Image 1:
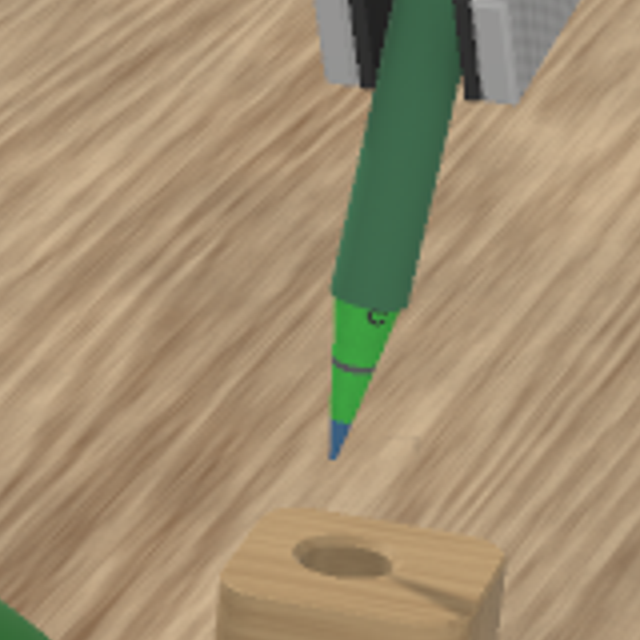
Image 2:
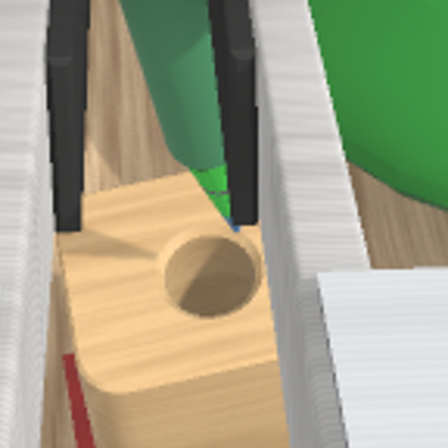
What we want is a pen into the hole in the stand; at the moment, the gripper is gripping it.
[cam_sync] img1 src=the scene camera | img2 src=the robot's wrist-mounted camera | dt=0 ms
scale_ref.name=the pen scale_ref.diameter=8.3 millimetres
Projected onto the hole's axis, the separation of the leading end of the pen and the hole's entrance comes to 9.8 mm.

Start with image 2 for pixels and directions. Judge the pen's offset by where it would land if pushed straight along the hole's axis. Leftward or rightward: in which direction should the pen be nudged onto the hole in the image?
Leftward
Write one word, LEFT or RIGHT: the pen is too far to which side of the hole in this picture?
RIGHT
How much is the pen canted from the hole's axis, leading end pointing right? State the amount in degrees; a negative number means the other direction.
+5
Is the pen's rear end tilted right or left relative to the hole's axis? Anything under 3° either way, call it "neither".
Left
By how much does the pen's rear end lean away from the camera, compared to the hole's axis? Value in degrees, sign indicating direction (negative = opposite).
-4
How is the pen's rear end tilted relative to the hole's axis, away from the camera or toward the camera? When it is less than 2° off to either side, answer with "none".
Toward
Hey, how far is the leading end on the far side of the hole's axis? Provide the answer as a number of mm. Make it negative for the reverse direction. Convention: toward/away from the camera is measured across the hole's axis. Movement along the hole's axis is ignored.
-2.1
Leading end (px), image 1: (332, 458)
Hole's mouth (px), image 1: (347, 556)
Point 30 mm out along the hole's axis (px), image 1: (374, 290)
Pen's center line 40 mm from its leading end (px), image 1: (413, 97)
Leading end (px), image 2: (236, 229)
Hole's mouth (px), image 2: (208, 270)
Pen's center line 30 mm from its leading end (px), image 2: (186, 58)
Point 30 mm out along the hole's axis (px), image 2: (185, 90)
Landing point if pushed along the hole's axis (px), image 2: (242, 283)
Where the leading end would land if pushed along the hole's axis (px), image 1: (324, 543)
